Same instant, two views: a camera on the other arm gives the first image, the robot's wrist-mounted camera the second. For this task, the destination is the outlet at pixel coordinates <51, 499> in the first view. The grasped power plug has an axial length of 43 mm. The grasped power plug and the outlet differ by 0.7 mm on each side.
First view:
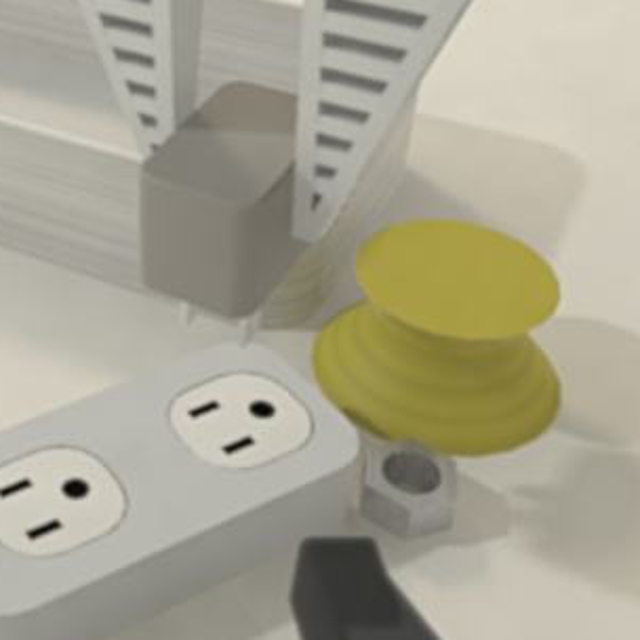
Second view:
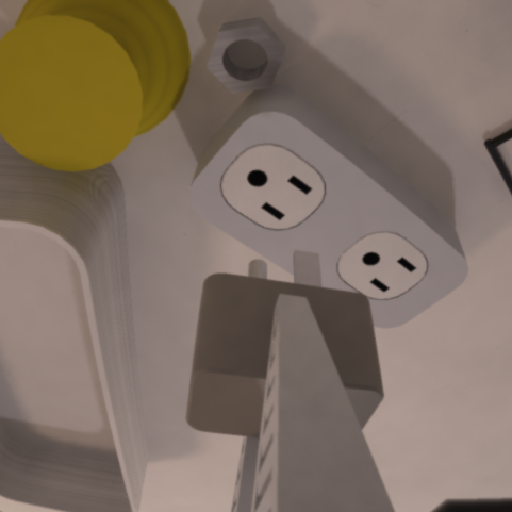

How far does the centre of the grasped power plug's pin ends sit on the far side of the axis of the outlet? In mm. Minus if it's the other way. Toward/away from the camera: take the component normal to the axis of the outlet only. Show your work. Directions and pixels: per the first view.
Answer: The first view: leading end at (230, 314), outlet at (51, 499)
The second view: leading end at (280, 268), outlet at (383, 267)
Let g be the gap along the axis, d the offset away from the first view's camera, and s the offset to the right in the first view
s ≈ 35.1 mm
In the first view it looks 36.4 mm out along the axis: 0.66 g + 0.74 d - 0.08 s = 36.4
In the second view it looks -25.7 mm across the axis (right is positive): -1.0 d - 0.03 s = -25.7
Solving: g = 31.8 mm, d = 24.6 mm
Final answer: +24.6
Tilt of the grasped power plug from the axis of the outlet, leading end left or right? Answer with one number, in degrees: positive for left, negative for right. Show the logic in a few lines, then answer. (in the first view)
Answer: Leading end at (230, 314)
30 mm back along its center line: (237, 194)
If it were straight, that would be at (242, 191)
The difference has a component of 5.3 px left
At about 5.41 px/mm, that's 5.3 / 5.41 = 1.0 mm
Its rear end leans asin(1.0 / 30) = 2° that way, so its leading end points right
Final answer: -2
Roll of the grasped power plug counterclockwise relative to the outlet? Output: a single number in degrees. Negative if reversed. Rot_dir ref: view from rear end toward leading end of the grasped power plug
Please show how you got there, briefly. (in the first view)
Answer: Across its leading end, its midline runs from (199, 302) to (262, 326)
Matched to the outlet, that would run from (210, 295) to (252, 334)
So it's rolled about 27° counterclockwise
Final answer: +27
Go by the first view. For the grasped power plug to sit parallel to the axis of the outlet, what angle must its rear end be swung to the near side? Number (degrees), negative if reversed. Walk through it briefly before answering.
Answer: Leading end at (230, 314)
30 mm back along its center line: (237, 194)
If it were straight, that would be at (242, 191)
The difference has a component of 2.7 px to the near side
At about 2.98 px/mm, that's 2.7 / 2.98 = 0.9 mm
Its rear end leans asin(0.9 / 30) = 2° that way, so its leading end points to the far side
Final answer: -2
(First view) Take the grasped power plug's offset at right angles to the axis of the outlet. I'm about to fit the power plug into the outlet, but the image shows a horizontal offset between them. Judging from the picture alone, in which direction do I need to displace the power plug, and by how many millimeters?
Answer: Left, 35.1 mm.
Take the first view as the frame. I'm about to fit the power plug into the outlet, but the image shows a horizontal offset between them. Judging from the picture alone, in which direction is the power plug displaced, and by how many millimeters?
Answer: Right, 35.1 mm.
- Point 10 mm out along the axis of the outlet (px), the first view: (50, 465)
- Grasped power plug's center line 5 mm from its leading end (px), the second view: (280, 281)
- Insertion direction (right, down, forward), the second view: [0.04, -0.72, 0.69]
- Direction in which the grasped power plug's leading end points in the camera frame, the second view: [0.00, -0.74, 0.67]
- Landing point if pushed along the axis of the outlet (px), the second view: (283, 199)
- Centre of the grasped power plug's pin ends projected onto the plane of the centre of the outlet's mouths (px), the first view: (220, 424)
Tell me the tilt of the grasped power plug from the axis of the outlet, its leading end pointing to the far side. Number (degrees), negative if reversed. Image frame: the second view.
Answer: -2
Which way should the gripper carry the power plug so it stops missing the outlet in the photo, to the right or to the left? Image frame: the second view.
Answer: It should carry it to the right.
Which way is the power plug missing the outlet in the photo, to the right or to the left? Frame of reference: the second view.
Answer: It's missing it to the left.
